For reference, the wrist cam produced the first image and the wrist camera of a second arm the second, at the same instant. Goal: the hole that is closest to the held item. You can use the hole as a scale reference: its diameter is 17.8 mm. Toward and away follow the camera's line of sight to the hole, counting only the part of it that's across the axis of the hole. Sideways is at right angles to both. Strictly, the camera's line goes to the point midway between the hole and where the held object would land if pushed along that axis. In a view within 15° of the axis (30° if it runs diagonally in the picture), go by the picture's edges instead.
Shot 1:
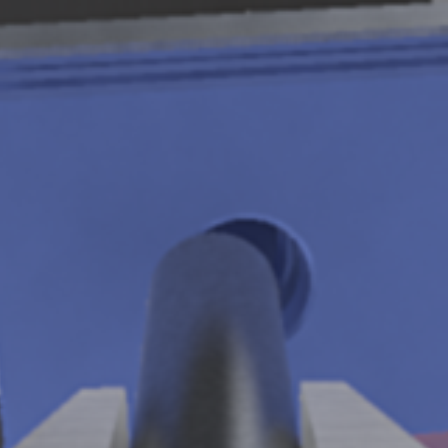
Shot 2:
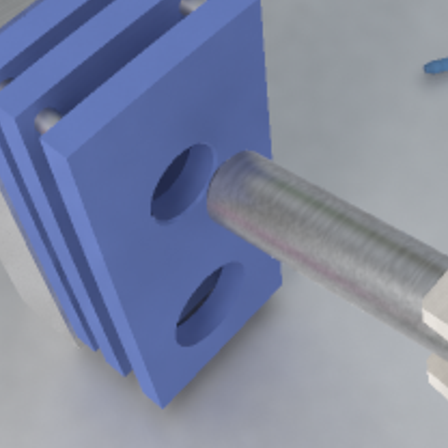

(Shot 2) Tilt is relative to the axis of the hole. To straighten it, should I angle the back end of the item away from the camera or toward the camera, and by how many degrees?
Away from the camera, 9 degrees

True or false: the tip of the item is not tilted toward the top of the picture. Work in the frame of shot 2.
True

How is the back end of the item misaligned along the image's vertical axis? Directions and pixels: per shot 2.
Tilted up

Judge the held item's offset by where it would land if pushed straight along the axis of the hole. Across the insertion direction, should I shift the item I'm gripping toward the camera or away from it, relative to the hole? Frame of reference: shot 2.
I should shift it away from the camera.

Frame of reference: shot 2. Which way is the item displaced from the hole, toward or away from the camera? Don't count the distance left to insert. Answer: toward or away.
toward

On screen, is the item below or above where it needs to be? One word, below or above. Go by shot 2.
above

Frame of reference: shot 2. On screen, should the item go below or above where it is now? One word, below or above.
below

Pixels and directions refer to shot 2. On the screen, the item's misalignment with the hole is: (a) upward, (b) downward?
(a) upward
